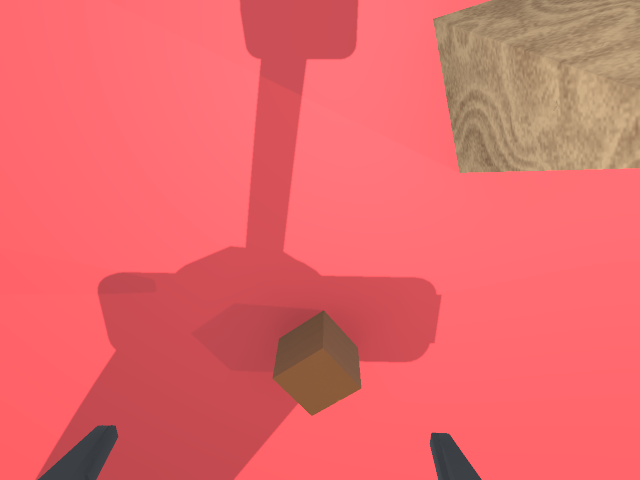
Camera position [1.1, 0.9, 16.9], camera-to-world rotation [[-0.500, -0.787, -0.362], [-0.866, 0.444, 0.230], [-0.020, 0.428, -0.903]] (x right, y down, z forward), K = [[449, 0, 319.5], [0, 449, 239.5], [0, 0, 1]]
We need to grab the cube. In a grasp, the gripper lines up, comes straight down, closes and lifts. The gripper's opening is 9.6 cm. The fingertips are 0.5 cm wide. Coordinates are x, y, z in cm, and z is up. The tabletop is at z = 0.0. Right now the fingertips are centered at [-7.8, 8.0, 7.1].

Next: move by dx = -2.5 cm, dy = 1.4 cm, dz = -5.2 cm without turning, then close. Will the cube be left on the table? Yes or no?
Yes
